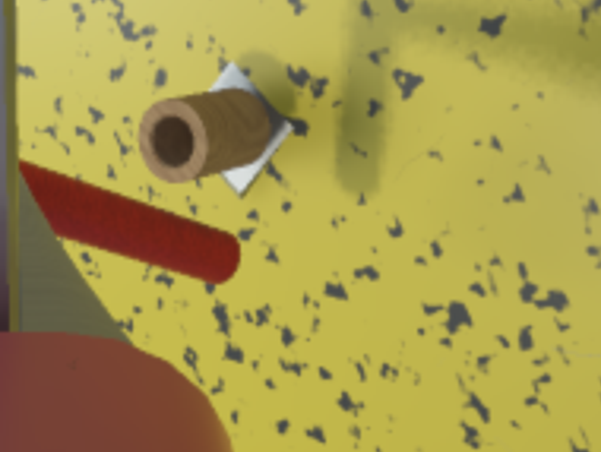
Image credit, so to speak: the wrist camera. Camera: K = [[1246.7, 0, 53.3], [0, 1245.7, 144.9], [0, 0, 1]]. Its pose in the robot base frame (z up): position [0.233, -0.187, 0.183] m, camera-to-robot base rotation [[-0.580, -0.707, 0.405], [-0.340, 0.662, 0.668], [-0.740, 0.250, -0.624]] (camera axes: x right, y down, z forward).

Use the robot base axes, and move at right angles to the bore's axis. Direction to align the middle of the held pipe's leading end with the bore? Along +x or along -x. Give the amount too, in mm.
+x, 21.1 mm
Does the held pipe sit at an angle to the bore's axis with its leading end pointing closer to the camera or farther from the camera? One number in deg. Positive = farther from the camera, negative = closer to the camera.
-1
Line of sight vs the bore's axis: 38°
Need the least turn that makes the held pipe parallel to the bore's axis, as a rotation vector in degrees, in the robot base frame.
[-12, -21, -4]
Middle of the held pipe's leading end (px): [219, 257]
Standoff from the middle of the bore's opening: 7.8 mm
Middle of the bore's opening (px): [171, 141]
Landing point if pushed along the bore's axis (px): [248, 247]
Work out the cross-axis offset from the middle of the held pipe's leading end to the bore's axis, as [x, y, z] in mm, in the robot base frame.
[21.1, -2.2, -0.4]
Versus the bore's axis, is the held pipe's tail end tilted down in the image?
No
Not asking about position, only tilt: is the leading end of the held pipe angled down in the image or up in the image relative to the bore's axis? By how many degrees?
Down, 24°
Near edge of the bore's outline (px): [191, 135]
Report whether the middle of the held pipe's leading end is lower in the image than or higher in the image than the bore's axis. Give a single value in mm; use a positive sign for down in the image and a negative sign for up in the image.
19.3
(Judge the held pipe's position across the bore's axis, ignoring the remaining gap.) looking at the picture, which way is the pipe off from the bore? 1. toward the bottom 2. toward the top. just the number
1
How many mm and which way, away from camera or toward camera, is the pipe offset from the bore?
8.7 mm toward the camera.
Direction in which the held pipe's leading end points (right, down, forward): [0.73, 0.27, 0.62]
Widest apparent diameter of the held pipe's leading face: 55 px
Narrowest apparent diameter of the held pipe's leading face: 41 px
